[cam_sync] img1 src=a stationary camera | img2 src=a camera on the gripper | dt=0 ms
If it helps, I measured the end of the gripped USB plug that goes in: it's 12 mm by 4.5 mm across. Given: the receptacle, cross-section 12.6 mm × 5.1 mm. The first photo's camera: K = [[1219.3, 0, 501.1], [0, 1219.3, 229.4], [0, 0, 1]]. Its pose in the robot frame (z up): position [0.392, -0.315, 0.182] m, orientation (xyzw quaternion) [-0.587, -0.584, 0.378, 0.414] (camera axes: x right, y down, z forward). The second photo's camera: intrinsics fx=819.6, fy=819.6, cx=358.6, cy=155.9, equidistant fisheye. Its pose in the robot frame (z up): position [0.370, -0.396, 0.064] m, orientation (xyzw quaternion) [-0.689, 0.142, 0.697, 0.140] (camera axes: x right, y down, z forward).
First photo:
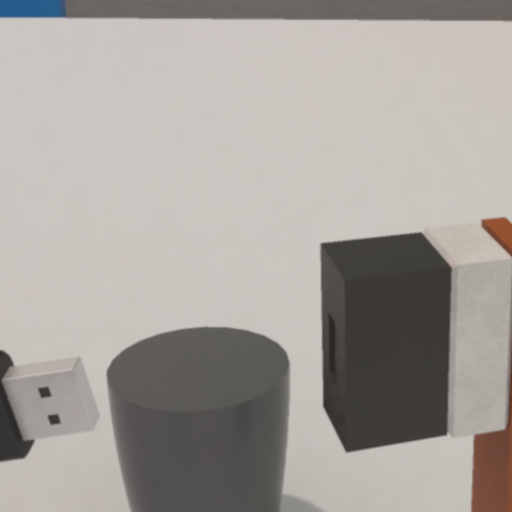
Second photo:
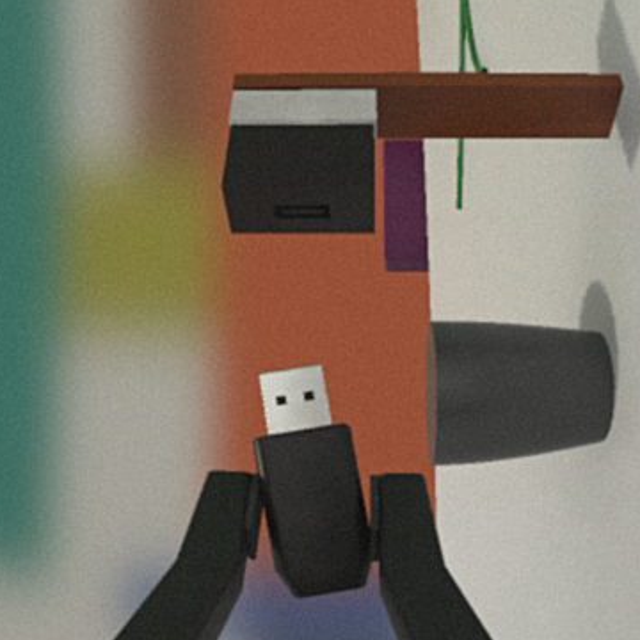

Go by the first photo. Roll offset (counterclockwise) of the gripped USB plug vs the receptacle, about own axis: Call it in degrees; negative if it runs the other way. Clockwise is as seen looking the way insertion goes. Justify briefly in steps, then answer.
Across its tip, its midline runs from (77, 362) to (97, 423)
Matched to the receptacle, that would run from (77, 362) to (97, 424)
So it's rolled about 1° clockwise
Final answer: -1

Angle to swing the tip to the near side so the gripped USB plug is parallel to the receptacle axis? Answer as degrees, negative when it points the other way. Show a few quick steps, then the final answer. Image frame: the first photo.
If it were straight, the gripped USB plug would be seen about 89° from end-on
It's seen about 110° from end-on
Its back end leans 110 - 89 = 21° to the far side, so its tip points to the near side
Final answer: -21

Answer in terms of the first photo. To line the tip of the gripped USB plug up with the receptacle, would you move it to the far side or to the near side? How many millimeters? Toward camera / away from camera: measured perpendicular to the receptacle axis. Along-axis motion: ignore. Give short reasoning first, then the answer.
The first photo: tip at (87, 393), receptacle at (332, 348)
The second photo: tip at (290, 370), receptacle at (302, 212)
Let g be the gap along the axis, d the offset away from the first photo's camera, and s the offset downward in the first photo
s ≈ 1.6 mm
In the first photo it looks 40.6 mm out along the axis: 0.98 g + 0.21 d = 40.6
In the second photo it looks -0.5 mm across the axis (right is positive): 0.56 d + 0.83 s = -0.5
Solving: g = 42.1 mm, d = -3.3 mm
Final answer: 3.3 mm to the far side

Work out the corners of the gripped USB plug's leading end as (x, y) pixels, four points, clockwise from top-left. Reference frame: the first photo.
(80, 355), (101, 416), (94, 431), (73, 369)

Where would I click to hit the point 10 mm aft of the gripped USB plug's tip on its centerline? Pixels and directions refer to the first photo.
(27, 402)

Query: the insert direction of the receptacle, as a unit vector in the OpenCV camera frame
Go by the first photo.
[0.93, -0.10, 0.36]

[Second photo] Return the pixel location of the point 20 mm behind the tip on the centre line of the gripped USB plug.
(308, 472)

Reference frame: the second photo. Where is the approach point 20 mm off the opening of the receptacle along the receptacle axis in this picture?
(297, 285)

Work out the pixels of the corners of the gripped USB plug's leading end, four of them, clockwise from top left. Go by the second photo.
(258, 373), (321, 363), (321, 367), (260, 377)

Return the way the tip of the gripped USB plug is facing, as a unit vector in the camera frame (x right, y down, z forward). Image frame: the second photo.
[-0.18, -0.90, 0.39]

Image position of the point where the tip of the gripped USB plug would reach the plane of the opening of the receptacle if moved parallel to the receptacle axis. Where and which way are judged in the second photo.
(300, 201)

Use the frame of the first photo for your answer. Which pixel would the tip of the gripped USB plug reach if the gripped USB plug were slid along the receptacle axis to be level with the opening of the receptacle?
(337, 357)

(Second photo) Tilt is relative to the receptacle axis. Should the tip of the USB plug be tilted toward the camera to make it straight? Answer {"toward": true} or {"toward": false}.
{"toward": false}

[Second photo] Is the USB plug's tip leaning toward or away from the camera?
It's leaning toward the camera.
